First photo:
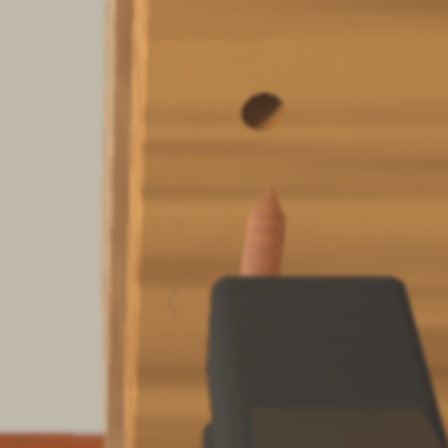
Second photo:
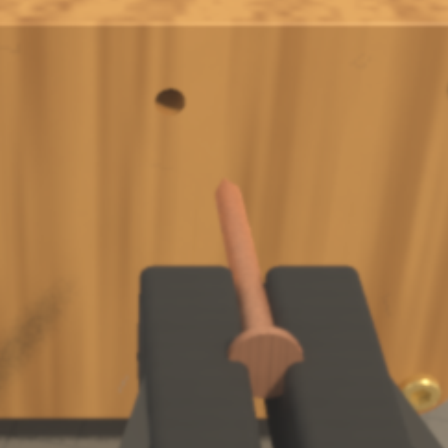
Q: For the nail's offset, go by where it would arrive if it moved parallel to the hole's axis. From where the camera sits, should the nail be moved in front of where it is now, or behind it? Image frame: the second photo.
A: behind
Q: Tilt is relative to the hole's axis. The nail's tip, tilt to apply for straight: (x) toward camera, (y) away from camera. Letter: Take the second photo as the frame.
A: x
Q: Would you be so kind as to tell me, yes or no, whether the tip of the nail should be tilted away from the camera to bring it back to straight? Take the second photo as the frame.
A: No
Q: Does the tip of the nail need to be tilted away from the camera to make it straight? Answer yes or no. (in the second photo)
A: no
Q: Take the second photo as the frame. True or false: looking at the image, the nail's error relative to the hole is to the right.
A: True
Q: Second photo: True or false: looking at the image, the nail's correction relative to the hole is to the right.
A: False
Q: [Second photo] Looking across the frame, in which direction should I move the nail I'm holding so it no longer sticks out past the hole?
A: To the left.
